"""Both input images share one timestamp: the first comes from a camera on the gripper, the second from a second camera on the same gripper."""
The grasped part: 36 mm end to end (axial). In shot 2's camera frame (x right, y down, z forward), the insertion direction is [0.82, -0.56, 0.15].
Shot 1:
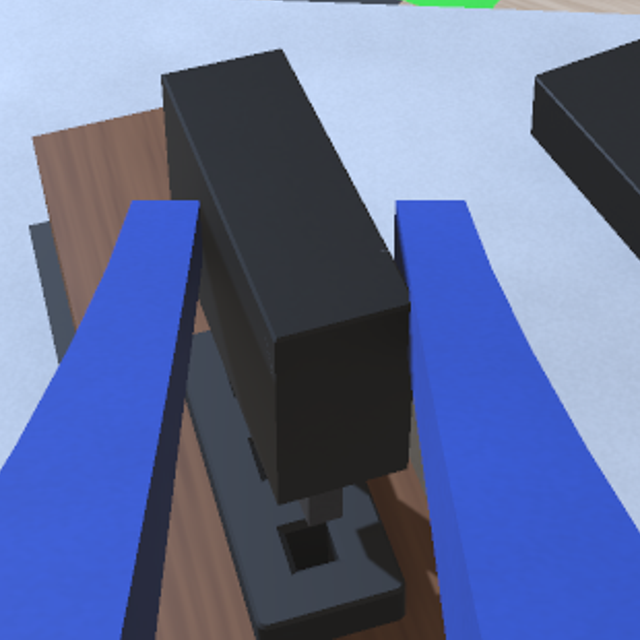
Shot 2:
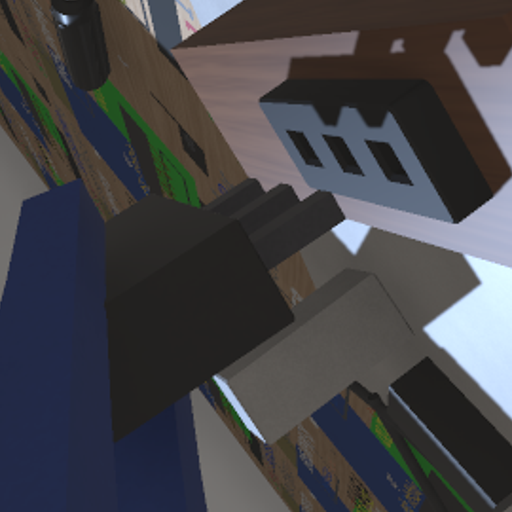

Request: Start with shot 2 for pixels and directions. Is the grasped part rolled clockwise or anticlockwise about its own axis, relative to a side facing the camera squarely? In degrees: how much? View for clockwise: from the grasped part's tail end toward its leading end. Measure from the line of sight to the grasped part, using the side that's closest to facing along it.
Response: Clockwise, 16°
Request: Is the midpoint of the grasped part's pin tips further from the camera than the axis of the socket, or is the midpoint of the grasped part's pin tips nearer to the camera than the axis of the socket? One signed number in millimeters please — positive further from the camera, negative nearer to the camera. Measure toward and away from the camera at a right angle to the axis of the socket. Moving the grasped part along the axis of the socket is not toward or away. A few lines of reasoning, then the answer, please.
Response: Shot 2: leading end at (292, 196), socket at (342, 154)
Shot 1: leading end at (282, 416), socket at (280, 452)
Let g be the gap along the axis, d the offset away from shot 2's camera, and s the offset downward in shot 2
s ≈ 0.5 mm
In shot 2 it looks 8.1 mm out along the axis: 0.94 g + 0.33 d = 8.1
In shot 1 it looks 0.5 mm across the axis (right is positive): -0.51 d - 0.86 s = 0.5
Solving: g = 9.3 mm, d = -1.8 mm
So: -1.8
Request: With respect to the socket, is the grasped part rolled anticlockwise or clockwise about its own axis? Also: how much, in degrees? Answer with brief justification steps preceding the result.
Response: Across its leading end, its midline runs from (285, 183) to (299, 207)
Matched to the socket, that would run from (285, 184) to (299, 207)
So it's rolled about 2° anticlockwise
So: Anticlockwise, 2°
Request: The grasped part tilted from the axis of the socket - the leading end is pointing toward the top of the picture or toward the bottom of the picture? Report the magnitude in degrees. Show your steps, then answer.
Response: Leading end at (292, 196)
20 mm back along its center line: (161, 281)
If it were straight, that would be at (165, 287)
The difference has a component of 6.7 px toward the top of the picture
At about 8.17 px/mm, that's 6.7 / 8.17 = 0.8 mm
Its tail end leans asin(0.8 / 20) = 2° that way, so its leading end points toward the bottom of the picture
So: Down, 2°
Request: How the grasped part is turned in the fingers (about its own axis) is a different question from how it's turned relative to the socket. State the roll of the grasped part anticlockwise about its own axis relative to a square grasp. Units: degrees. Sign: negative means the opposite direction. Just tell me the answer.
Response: 19
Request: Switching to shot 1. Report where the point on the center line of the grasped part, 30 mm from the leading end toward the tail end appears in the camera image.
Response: (279, 220)
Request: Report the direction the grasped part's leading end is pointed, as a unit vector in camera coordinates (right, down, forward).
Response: [0.03, 0.78, 0.63]
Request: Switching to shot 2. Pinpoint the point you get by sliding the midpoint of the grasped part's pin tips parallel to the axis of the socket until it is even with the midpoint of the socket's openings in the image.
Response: (349, 155)
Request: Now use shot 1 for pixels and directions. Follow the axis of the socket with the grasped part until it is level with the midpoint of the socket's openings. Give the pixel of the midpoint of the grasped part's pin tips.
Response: (286, 467)
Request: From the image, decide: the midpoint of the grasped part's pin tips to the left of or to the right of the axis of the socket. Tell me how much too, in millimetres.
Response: Right, 0.5 mm
